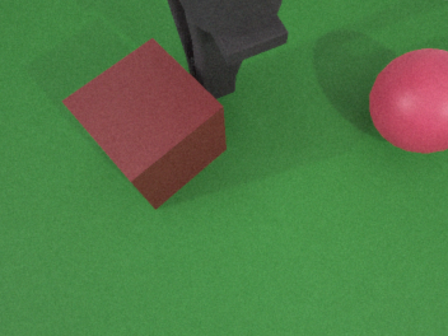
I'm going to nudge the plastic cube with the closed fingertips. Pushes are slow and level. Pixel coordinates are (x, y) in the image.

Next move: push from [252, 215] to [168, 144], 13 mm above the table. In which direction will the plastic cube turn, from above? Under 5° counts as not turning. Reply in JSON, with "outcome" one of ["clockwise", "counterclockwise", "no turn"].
{"outcome": "no turn"}
